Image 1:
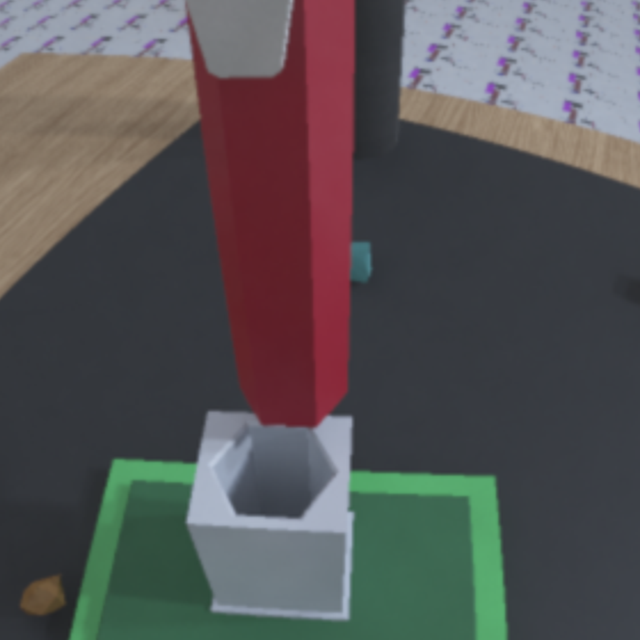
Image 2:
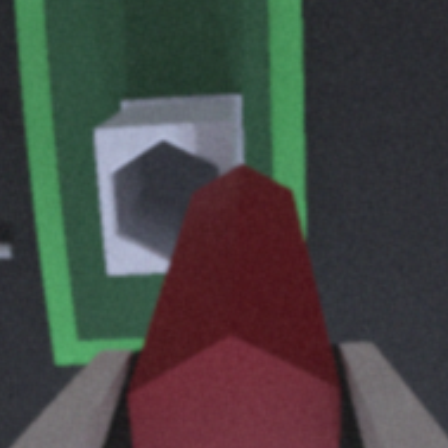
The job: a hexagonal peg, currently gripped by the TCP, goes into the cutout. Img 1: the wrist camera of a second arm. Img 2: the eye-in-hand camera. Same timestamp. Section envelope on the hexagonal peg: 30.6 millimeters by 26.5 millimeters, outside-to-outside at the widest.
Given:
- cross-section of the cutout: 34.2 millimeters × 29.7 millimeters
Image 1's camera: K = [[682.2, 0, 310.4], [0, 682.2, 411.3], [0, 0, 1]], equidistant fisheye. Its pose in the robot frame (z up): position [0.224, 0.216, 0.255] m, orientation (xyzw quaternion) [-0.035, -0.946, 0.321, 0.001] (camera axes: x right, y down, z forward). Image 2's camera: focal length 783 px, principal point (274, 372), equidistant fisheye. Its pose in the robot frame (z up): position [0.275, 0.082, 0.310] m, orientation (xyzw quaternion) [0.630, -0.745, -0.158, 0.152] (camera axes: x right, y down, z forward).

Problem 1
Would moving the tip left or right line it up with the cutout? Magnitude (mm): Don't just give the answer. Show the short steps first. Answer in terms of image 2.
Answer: Tip at (243, 218), cutout at (166, 200)
Gap along the axis ≈ 8.6 mm
Pushed straight in, it lands at (243, 211)
Its miss has a component of 77.1 px right
Scale that way ≈ 3.6 px/mm
Offset = 77.1 / 3.6 = 21.4 mm
=> 21.4 mm left
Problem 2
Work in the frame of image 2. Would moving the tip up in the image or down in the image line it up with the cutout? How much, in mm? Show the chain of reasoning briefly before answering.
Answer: Tip at (243, 218), cutout at (166, 200)
Gap along the axis ≈ 8.6 mm
Pushed straight in, it lands at (243, 211)
Its miss has a component of 12.8 px down in the image
Scale that way ≈ 3.49 px/mm
Offset = 12.8 / 3.49 = 3.7 mm
=> 3.7 mm up
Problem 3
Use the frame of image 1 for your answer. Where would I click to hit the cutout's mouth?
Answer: (272, 468)
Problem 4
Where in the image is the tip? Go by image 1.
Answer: (293, 389)
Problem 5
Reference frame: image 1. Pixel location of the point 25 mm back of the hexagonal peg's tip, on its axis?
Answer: (288, 327)
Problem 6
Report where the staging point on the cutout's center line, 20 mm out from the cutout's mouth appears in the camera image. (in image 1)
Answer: (267, 425)
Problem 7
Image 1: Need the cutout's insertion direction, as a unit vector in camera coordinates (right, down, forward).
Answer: [0.02, 0.61, 0.79]
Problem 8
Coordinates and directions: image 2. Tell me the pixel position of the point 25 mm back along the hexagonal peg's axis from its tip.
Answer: (242, 244)
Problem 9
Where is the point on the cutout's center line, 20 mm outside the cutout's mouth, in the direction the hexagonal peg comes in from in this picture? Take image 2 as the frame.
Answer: (158, 217)
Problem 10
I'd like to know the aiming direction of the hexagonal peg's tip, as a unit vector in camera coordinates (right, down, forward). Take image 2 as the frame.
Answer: [-0.03, -0.43, 0.90]
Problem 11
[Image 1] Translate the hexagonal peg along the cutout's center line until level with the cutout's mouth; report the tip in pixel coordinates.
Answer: (294, 407)
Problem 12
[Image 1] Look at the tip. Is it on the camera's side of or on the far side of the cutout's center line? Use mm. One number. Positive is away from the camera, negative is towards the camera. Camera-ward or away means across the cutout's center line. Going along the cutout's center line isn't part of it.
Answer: 20.3
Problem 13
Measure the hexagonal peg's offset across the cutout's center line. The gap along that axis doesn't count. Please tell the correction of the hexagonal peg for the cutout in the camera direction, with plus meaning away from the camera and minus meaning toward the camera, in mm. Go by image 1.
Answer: -20.3 mm
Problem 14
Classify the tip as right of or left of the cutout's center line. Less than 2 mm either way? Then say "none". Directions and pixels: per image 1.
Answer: Right
